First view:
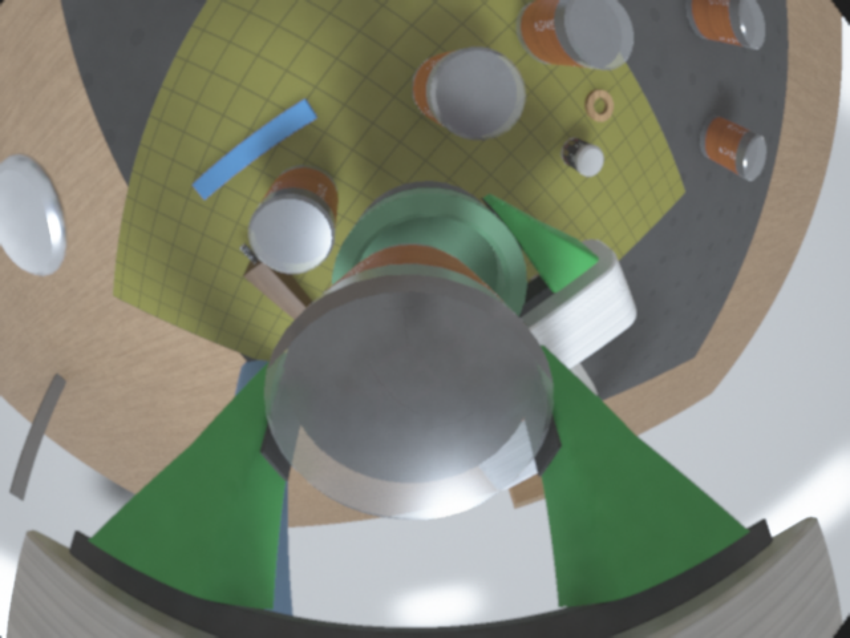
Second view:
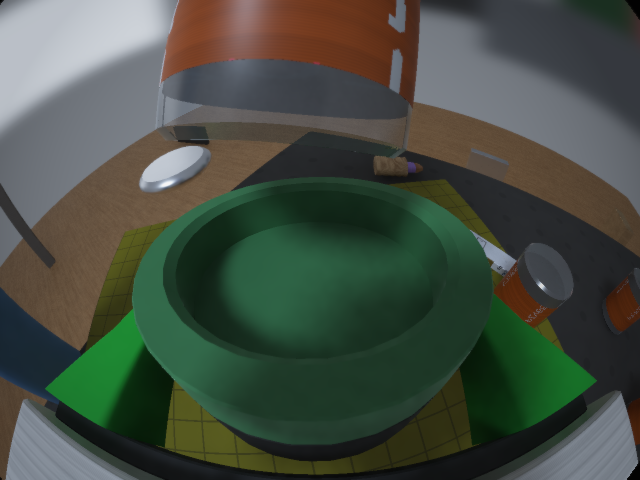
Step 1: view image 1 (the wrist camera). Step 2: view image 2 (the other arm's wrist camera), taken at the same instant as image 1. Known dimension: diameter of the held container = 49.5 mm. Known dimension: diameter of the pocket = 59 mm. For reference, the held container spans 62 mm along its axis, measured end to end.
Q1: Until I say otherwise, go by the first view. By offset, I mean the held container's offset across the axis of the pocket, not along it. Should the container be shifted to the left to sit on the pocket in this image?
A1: No
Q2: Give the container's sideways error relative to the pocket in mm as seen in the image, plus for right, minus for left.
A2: -7 mm
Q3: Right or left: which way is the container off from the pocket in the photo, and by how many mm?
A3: Left, 7 mm
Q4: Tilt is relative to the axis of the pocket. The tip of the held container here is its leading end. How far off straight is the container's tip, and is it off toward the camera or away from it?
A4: 13°, away from the camera
